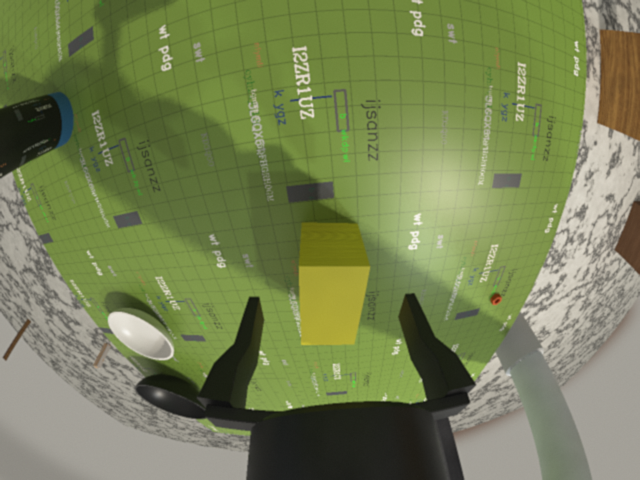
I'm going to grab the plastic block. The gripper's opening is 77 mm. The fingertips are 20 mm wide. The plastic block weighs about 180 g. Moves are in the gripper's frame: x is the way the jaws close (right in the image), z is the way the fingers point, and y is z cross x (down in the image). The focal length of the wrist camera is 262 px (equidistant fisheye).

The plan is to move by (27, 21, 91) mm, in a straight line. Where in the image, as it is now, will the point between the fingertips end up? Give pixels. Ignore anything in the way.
(356, 245)

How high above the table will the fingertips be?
-9 mm

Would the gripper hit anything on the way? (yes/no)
yes

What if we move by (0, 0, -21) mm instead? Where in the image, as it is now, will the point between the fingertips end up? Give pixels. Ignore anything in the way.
(335, 340)

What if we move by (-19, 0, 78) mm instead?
(302, 232)

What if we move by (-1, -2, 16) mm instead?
(329, 287)

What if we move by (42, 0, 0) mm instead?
(406, 305)
